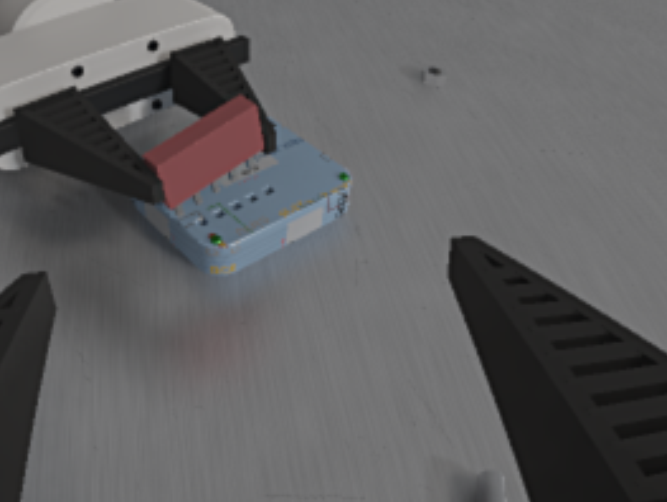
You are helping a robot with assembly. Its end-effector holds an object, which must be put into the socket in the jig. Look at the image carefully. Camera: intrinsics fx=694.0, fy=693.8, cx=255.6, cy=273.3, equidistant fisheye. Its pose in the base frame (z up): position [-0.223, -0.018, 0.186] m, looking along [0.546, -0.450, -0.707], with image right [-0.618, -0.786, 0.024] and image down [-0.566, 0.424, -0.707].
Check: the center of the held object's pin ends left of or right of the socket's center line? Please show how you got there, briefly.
Leading end at (216, 190), socket at (235, 205)
Gap along the axis ≈ 16.3 mm
Pushed straight in, it lands at (216, 224)
Its miss has a component of 19.2 px left
Scale that way ≈ 2.62 px/mm
Offset = 19.2 / 2.62 = 7.3 mm
Answer: Left
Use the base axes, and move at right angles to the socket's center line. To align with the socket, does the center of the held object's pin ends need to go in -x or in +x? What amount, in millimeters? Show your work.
Move right ≈ 7.3 mm, along [-0.59, -0.81, 0.00]
Move away from the camera ≈ 11.1 mm, along [0.81, -0.59, 0.00]
x: 7.3 × -0.59 + 11.1 × 0.81 = 4.7 mm
Answer: +x, 4.7 mm
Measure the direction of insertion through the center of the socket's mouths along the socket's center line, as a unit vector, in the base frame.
[0.00, 0.00, -1.00]
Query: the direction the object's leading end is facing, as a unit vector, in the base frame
[0.01, -0.21, -0.98]
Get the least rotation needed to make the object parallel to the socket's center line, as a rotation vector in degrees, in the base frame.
[12, 0, 0]
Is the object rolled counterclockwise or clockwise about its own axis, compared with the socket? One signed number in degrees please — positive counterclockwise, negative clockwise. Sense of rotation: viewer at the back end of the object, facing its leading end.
0
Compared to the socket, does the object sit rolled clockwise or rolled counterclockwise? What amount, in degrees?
0°
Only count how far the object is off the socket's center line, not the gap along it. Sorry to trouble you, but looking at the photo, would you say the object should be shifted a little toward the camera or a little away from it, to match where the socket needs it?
away
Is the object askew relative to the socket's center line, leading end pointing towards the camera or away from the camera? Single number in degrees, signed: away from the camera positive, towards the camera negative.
8
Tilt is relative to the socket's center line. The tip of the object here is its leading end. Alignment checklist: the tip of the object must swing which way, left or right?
left
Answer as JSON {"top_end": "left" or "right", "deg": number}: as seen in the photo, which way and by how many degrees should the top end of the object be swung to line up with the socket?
{"top_end": "right", "deg": 10}
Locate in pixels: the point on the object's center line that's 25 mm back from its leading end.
(202, 139)
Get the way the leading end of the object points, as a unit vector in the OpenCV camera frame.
[0.14, 0.60, 0.79]
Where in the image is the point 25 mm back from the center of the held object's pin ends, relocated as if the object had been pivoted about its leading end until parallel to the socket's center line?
(215, 132)
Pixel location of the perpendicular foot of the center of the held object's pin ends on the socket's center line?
(236, 171)
